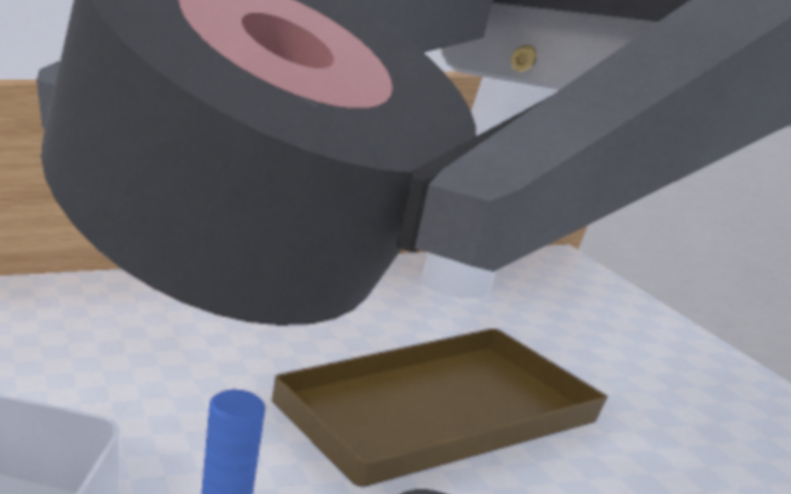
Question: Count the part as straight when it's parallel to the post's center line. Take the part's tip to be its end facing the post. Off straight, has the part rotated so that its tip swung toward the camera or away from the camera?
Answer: Away from the camera
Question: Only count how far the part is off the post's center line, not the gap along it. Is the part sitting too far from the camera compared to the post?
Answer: No
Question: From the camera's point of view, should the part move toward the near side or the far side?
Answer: Toward the far side.
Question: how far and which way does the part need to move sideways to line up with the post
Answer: 6 mm right
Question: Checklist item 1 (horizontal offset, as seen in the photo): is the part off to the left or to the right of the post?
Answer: Left
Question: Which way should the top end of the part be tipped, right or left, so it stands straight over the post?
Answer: It should be tipped left.
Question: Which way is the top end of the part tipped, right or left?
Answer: It's tipped right.
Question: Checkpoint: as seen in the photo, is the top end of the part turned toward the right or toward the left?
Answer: right
